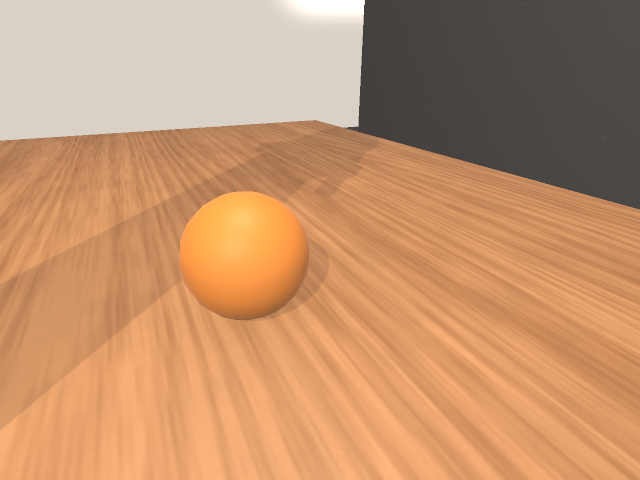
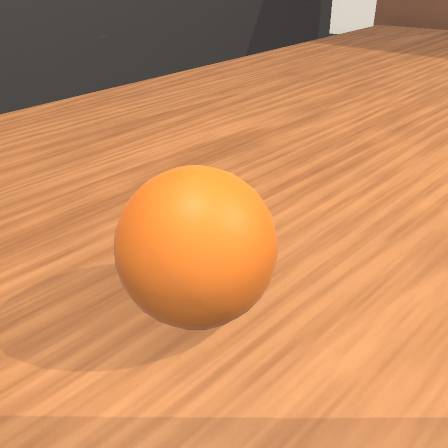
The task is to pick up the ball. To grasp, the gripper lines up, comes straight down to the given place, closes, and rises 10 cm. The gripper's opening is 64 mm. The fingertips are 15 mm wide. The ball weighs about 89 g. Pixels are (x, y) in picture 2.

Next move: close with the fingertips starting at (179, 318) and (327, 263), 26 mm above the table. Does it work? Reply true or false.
false
